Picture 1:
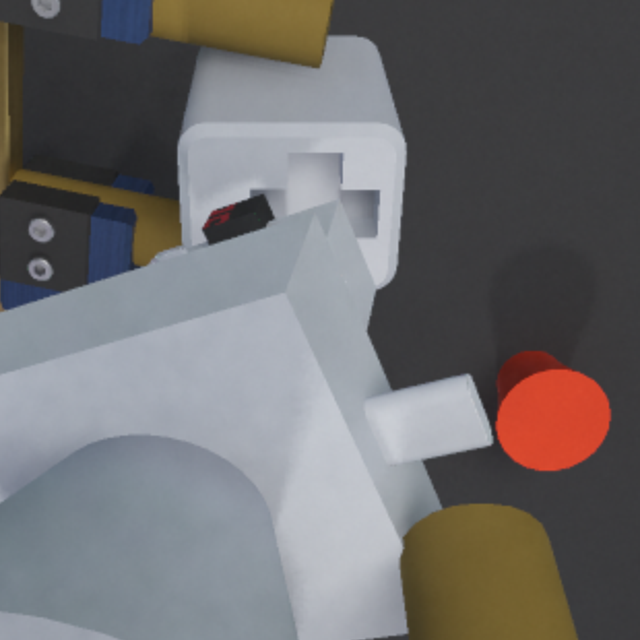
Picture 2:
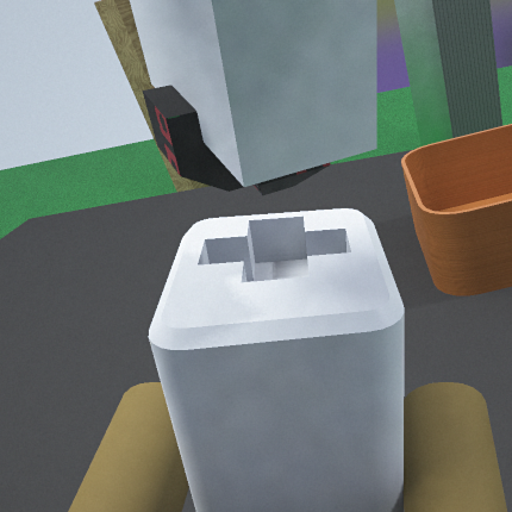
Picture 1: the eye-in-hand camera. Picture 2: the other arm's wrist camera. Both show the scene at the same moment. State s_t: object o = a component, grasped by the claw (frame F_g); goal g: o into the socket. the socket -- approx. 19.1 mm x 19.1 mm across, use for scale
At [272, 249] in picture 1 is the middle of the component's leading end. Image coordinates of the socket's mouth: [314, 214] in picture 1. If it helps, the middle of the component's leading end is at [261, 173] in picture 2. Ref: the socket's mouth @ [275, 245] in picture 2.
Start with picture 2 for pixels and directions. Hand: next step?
Swing the component's back end 11° away from the viewer, pivoting on its tip. Roll it 24° clockwise, as seen from its back end. Move the component 0.6 mm to the right and 6.1 mm away from the viewer. Then push it straight in.
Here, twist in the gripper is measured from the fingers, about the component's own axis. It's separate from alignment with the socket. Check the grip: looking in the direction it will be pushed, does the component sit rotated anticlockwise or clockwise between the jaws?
It sits rotated anticlockwise between the jaws.
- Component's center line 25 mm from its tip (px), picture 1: [231, 345]
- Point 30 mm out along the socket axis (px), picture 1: [322, 320]
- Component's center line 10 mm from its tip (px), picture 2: [248, 83]
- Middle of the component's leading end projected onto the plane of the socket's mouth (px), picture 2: [273, 266]
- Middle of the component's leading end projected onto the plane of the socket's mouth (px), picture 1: [272, 212]
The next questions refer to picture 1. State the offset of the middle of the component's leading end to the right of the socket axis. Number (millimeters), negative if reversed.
-6.1
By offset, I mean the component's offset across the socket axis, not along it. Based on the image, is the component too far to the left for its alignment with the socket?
Yes
